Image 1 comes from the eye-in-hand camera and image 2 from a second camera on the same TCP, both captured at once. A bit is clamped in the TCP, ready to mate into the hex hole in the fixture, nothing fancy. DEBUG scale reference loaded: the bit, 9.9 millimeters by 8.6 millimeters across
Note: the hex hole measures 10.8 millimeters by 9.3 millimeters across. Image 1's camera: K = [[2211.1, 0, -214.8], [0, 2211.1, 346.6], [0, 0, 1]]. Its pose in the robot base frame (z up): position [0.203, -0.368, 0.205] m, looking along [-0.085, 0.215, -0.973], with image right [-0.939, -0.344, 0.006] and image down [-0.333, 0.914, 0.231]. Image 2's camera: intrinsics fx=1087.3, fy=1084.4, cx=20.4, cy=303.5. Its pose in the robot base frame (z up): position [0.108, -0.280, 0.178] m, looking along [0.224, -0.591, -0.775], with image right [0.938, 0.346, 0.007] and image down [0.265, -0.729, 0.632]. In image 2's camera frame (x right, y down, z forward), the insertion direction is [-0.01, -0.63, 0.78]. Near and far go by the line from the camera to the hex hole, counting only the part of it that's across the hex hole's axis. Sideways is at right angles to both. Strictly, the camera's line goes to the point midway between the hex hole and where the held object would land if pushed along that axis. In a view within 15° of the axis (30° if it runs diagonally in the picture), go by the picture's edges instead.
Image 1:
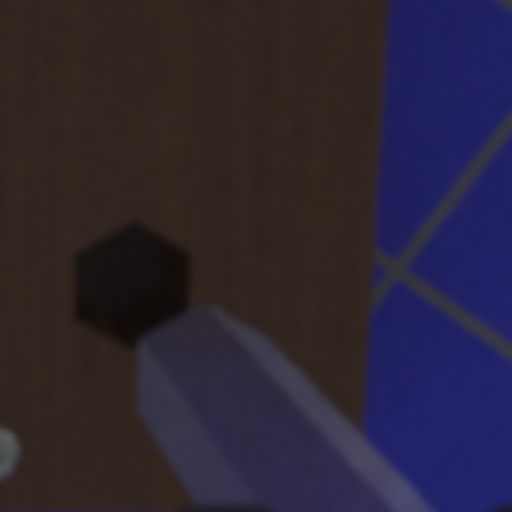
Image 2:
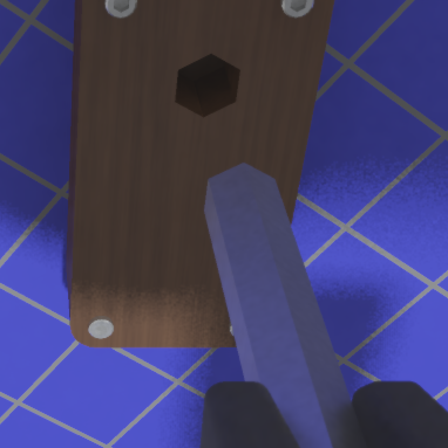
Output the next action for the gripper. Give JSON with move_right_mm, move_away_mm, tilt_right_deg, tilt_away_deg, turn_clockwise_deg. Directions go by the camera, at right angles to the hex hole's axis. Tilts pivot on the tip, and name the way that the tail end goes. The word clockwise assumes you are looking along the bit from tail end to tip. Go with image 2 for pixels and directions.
{"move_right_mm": 0.0, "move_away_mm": -0.1, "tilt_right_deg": 0, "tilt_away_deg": 0, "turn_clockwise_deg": 0}
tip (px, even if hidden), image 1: [200, 372]
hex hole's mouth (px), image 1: [132, 286]
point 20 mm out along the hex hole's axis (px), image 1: [176, 342]
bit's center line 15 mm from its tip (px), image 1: [247, 431]
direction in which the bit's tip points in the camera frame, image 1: [-0.01, -0.23, 0.97]
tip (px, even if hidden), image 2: [238, 192]
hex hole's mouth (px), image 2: [207, 86]
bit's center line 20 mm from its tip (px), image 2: [265, 286]
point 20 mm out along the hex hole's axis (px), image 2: [227, 155]
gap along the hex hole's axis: 29.1 mm
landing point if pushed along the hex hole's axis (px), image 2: [207, 86]
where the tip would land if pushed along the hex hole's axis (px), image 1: [132, 284]
